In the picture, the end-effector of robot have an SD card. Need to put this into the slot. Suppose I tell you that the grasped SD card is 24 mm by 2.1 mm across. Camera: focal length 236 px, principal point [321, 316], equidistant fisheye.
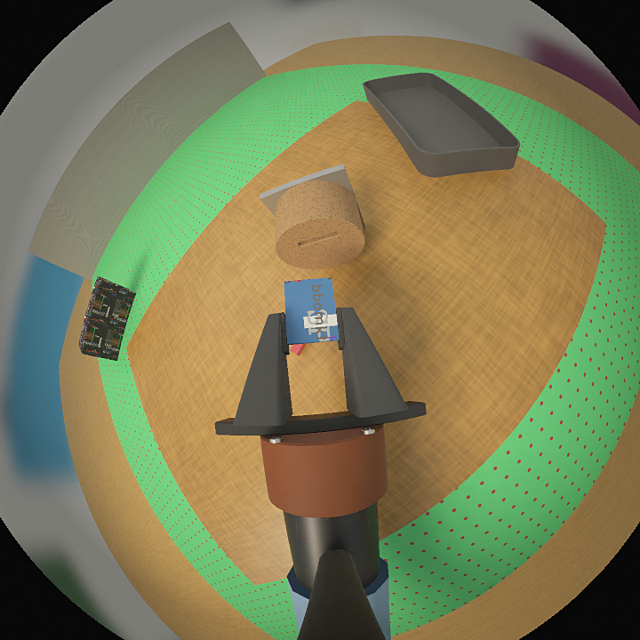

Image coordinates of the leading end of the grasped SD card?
[307, 280]
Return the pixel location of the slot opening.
[318, 239]
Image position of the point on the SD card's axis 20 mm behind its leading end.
[311, 317]
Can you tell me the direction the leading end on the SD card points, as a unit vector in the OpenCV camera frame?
[-0.10, -0.95, 0.29]
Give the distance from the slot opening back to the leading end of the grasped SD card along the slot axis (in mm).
32.3 mm
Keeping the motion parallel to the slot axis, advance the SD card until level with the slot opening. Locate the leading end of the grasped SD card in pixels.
[304, 230]
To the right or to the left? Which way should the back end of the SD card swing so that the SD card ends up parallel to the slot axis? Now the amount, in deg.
0°
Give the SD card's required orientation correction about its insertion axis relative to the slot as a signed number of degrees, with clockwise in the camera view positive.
-21°
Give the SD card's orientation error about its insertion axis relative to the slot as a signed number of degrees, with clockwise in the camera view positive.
21°
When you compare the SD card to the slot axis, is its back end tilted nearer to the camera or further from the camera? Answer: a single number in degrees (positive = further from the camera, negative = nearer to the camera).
1
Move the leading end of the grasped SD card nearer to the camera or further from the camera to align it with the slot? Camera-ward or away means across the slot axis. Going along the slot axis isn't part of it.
Further
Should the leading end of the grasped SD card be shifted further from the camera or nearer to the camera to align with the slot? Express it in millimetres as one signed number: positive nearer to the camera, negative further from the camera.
-9.9
